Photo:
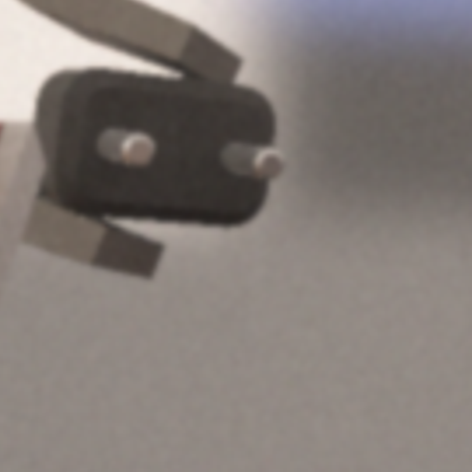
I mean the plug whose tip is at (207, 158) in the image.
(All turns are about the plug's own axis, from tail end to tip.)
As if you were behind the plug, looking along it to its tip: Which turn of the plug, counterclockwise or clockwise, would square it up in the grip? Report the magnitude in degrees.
16° counterclockwise
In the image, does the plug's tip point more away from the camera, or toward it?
Toward
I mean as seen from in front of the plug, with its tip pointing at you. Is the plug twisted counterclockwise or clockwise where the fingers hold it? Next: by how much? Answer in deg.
16° counterclockwise
